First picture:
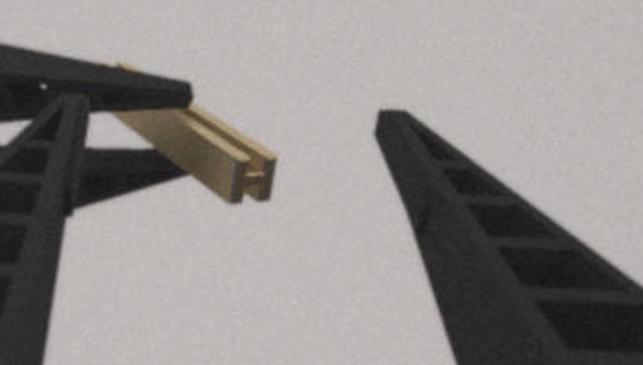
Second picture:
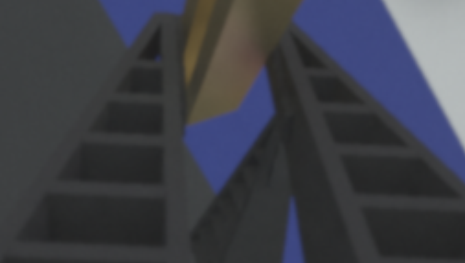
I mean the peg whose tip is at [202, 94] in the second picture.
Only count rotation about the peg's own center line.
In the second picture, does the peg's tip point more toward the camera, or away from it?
away

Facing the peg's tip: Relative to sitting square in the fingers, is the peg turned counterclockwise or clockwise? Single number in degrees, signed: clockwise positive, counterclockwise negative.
21.4

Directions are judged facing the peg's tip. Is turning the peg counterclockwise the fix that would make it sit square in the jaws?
yes
